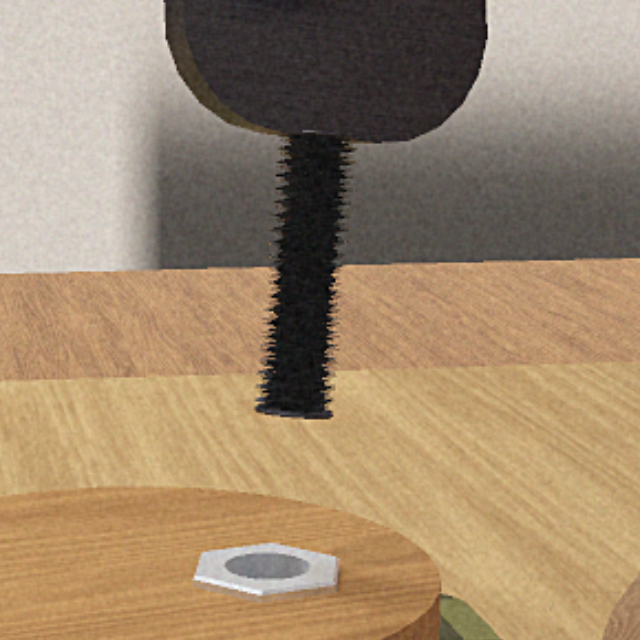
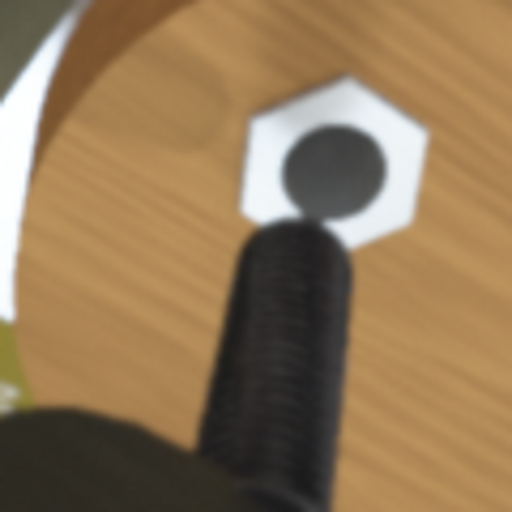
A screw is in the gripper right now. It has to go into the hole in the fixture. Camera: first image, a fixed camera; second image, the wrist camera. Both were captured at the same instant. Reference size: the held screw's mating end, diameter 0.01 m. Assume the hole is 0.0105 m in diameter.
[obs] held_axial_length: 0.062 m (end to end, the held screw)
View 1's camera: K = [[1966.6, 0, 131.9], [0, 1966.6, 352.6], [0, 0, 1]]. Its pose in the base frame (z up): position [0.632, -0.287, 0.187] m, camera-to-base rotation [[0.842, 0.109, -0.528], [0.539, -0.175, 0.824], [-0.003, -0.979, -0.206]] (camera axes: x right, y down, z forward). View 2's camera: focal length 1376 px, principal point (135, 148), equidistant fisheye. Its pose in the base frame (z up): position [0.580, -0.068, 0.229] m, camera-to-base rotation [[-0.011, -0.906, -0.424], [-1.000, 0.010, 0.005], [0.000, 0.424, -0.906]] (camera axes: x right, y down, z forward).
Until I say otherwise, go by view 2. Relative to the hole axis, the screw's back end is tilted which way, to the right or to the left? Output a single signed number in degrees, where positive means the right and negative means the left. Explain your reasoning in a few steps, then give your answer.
Tip at (295, 265)
30 mm back along its center line: (258, 498)
If it were straight, that would be at (341, 497)
The difference has a component of 80.5 px to the left
At about 15.53 px/mm, that's 80.5 / 15.53 = 5.2 mm
Its back end leans asin(5.2 / 30) = 10° that way, so its tip points to the right
So: -10
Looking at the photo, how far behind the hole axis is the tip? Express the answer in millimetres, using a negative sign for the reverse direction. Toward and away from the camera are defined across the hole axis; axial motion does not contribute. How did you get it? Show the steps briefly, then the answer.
View 2: tip at (295, 265), hole at (334, 173)
View 1: tip at (293, 415), hole at (267, 565)
Let g be the gap along the axis, d the offset away from view 2's camera, and s the offset to the right in view 2
s ≈ -5.3 mm
In view 2 it looks 6.4 mm out along the axis: 0.46 g + 0.89 d + 0.04 s = 6.4
In view 1 it looks 18.3 mm out along the axis: 0.95 g + 0.07 d - 0.3 s = 18.3
Solving: g = 17.7 mm, d = -1.7 mm
So: -1.7
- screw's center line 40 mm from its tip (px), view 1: (322, 85)
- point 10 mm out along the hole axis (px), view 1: (268, 486)
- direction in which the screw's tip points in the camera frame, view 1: [-0.09, 0.99, 0.05]
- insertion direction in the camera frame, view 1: [0.00, 0.98, 0.21]
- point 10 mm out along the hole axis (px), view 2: (348, 223)
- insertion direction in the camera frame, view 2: [0.00, -0.42, 0.91]
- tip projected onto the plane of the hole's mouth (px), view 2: (276, 171)
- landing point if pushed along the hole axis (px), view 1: (291, 554)
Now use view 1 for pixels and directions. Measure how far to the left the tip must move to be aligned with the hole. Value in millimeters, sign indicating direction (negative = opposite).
2.9
